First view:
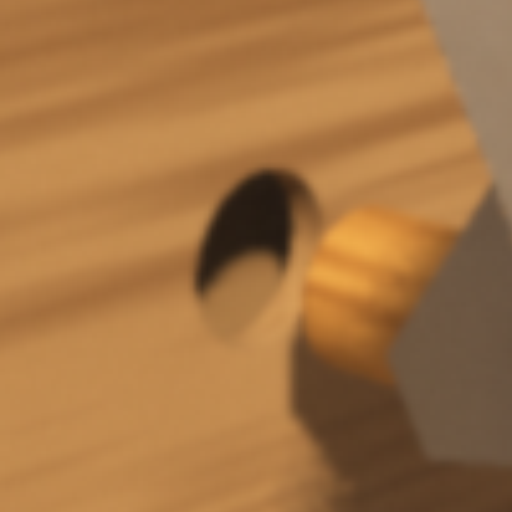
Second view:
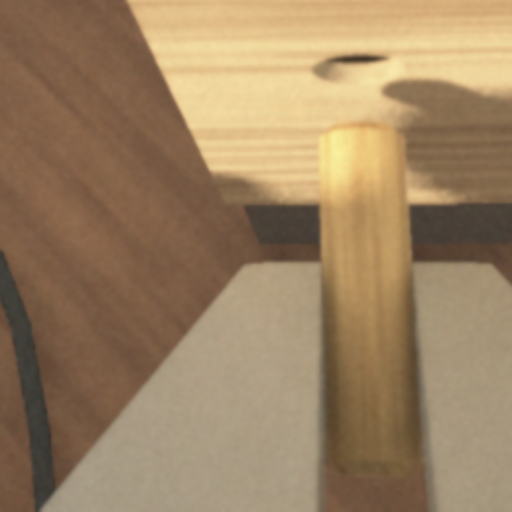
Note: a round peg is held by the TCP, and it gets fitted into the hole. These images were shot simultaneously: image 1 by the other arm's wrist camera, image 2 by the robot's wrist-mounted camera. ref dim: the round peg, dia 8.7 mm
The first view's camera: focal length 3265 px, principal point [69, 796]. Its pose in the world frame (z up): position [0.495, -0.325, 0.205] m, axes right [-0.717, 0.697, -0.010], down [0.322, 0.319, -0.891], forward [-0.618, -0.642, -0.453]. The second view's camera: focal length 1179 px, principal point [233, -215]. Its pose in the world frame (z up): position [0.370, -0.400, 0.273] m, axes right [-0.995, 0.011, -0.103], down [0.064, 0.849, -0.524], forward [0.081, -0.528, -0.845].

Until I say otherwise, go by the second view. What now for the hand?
It's lined up and straight, so slide it straight in.
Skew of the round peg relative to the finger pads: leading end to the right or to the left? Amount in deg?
0 deg
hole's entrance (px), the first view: [260, 259]
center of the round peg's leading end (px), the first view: [345, 283]
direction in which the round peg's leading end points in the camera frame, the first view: [-0.68, -0.33, 0.66]
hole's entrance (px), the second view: [358, 70]
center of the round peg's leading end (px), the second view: [360, 129]
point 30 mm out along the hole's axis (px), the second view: [371, 387]
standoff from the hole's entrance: 6 mm
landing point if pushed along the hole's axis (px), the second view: [358, 69]
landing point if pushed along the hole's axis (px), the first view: [260, 257]
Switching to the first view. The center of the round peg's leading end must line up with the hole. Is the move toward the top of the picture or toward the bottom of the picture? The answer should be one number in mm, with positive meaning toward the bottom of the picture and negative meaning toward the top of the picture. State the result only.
0
